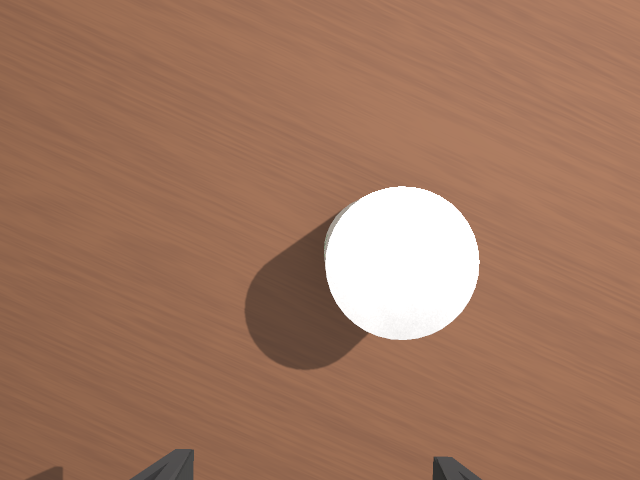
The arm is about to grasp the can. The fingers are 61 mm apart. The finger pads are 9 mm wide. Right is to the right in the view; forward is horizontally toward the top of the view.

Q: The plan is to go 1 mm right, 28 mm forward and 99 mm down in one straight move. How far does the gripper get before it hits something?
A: All the way
